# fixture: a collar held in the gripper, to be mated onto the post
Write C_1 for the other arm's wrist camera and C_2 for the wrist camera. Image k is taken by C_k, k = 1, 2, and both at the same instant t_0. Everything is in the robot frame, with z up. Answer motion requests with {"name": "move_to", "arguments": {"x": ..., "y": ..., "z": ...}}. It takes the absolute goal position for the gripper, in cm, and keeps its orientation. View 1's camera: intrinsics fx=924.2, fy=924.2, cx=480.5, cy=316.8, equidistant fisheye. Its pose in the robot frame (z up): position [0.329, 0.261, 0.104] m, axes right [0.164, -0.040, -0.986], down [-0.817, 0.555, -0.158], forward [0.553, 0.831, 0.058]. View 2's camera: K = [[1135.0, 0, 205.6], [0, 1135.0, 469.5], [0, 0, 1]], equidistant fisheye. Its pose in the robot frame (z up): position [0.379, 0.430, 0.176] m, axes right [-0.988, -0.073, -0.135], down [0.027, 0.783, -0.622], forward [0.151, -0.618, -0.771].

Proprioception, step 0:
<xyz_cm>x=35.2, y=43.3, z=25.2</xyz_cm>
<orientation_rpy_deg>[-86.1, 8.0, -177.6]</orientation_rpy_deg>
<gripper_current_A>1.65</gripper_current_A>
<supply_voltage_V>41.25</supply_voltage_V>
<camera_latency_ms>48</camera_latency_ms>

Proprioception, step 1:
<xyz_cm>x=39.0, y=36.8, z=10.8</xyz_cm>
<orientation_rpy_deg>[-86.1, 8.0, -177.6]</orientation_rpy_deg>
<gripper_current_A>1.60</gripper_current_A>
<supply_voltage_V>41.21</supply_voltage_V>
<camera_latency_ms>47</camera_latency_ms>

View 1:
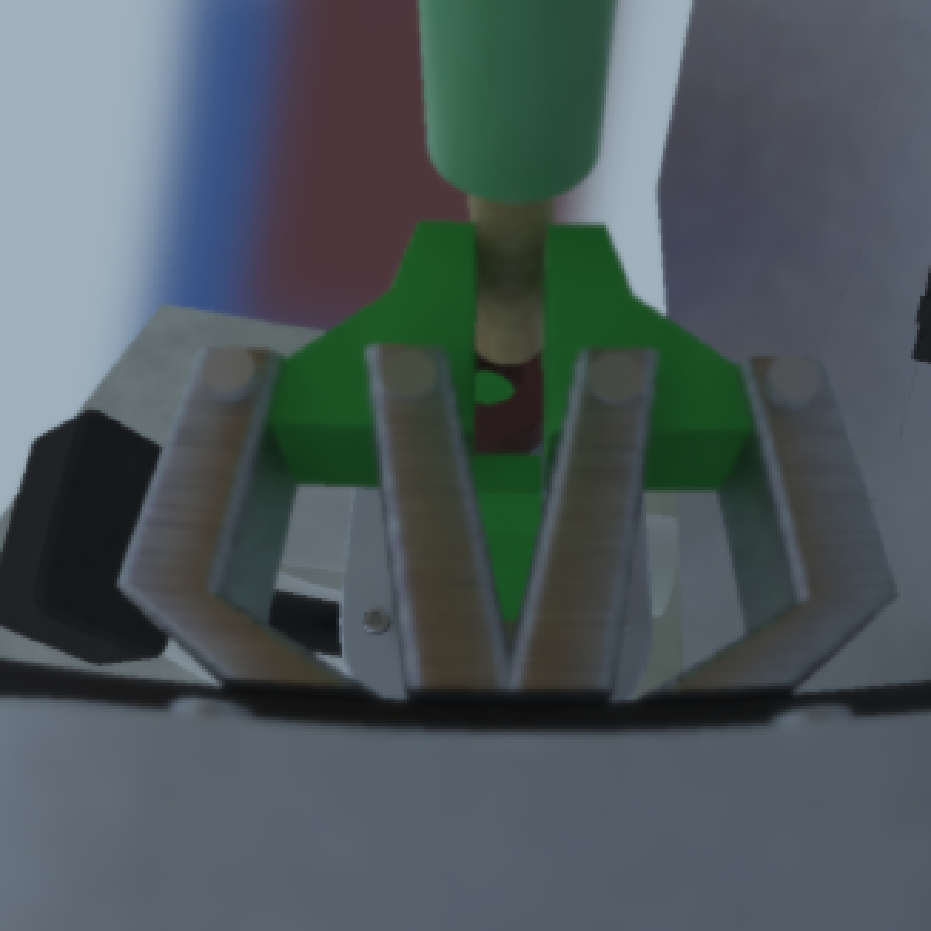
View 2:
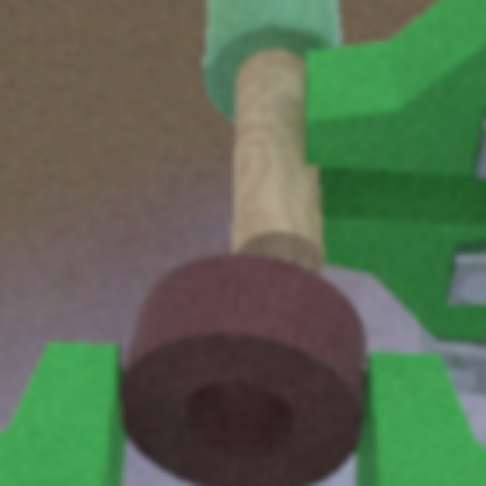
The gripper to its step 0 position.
{"name": "move_to", "arguments": {"x": 35.2, "y": 43.3, "z": 25.2}}

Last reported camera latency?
47 ms
